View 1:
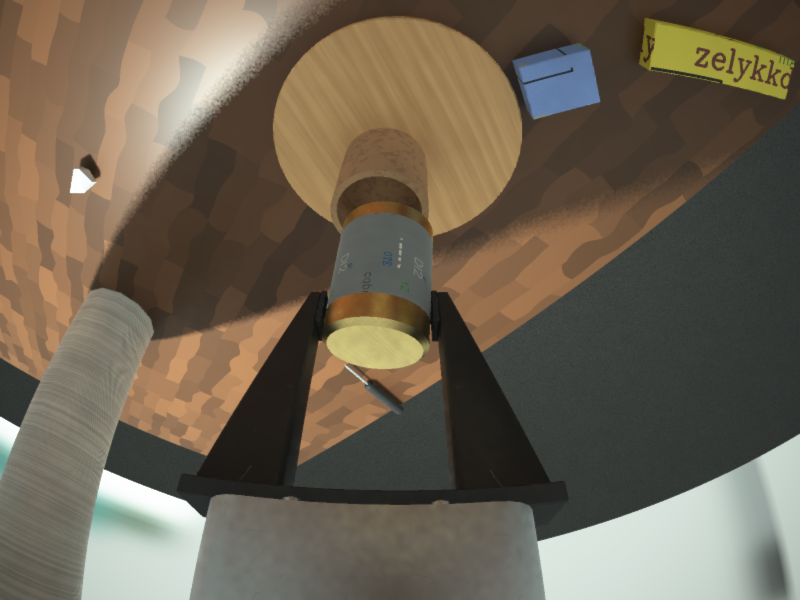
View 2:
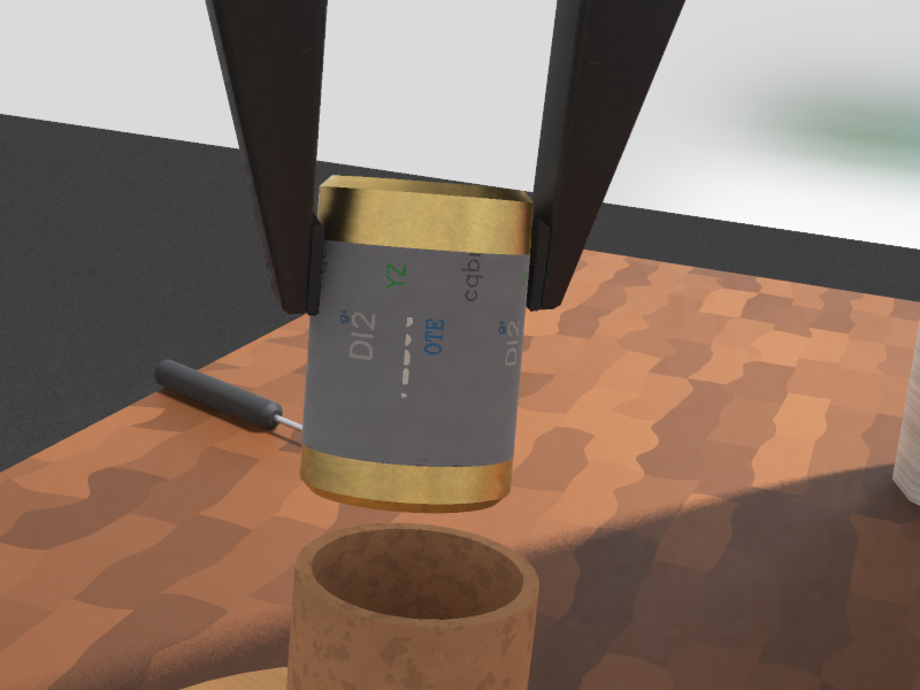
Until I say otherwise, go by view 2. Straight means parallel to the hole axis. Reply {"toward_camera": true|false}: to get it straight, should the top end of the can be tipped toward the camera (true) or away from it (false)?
{"toward_camera": true}
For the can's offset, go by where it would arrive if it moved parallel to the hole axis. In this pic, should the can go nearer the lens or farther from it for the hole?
Farther
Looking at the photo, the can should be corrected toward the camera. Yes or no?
No
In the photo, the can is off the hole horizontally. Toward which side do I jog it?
The right side
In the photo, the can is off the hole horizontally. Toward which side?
The left side
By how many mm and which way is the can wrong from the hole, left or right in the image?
3.7 mm left
